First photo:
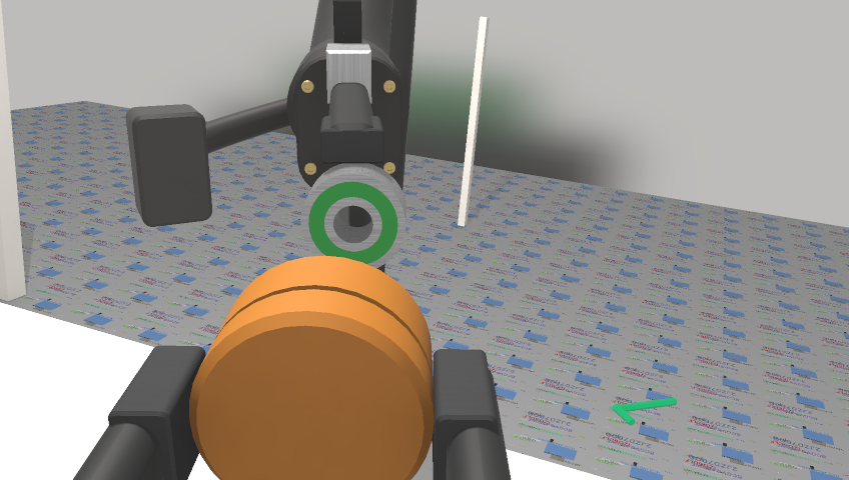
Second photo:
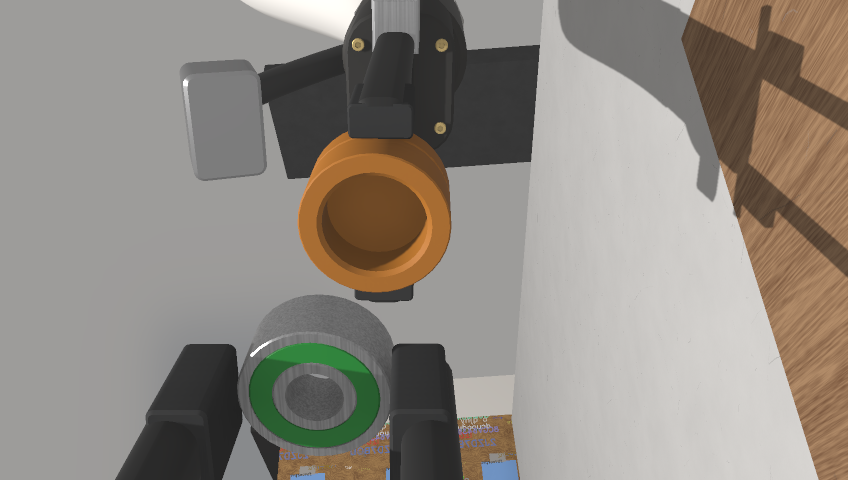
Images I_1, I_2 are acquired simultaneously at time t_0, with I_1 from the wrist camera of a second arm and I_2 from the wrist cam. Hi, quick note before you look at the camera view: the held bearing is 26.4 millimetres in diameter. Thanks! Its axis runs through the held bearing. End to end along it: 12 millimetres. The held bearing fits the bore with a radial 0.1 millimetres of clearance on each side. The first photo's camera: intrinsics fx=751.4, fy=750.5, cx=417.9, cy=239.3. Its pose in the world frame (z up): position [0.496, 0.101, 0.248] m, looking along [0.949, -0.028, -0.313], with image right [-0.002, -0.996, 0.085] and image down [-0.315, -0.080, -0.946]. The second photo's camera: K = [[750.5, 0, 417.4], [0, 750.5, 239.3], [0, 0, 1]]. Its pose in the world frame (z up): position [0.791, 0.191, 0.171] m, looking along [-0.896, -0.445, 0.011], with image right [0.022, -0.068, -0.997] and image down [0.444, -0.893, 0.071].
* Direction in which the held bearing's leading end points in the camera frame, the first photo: [0.00, 0.35, -0.94]
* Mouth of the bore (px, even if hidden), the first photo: [328, 351]
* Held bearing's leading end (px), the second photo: [323, 356]
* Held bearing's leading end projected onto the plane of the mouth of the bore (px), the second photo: [352, 227]
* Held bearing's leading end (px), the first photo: [353, 224]
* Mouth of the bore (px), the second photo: [374, 226]
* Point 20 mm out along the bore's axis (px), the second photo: [368, 265]
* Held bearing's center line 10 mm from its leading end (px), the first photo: [356, 211]
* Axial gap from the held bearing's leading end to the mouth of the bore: 54.8 mm

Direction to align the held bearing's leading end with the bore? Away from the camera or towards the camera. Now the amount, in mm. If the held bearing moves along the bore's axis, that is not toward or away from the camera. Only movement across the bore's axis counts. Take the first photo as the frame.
Away, 5.4 mm
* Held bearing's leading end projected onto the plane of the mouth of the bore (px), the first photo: [328, 324]
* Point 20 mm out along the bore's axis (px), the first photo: [338, 304]
